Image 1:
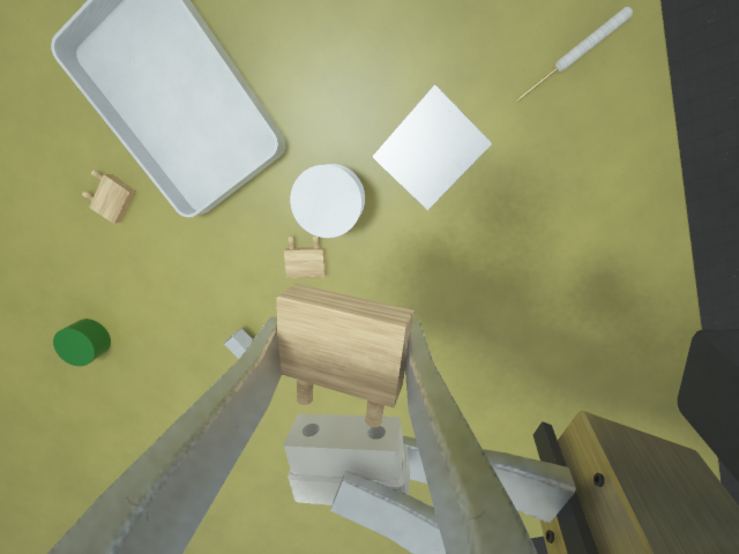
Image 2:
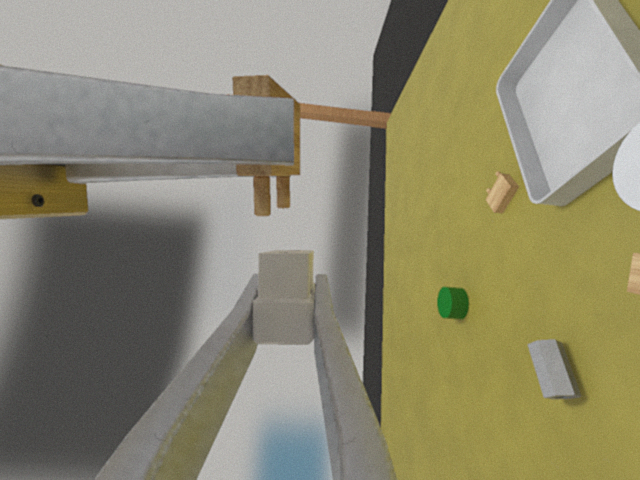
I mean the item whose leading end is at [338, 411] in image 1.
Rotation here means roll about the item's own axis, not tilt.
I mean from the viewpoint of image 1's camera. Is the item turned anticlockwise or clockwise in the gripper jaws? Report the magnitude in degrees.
16° clockwise
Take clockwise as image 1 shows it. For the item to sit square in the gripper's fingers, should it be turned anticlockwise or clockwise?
Anticlockwise
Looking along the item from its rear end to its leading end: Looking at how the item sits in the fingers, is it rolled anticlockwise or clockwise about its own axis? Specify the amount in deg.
16° clockwise
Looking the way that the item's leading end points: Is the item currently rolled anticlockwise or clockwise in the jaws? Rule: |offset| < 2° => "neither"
Clockwise
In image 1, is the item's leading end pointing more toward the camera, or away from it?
Away
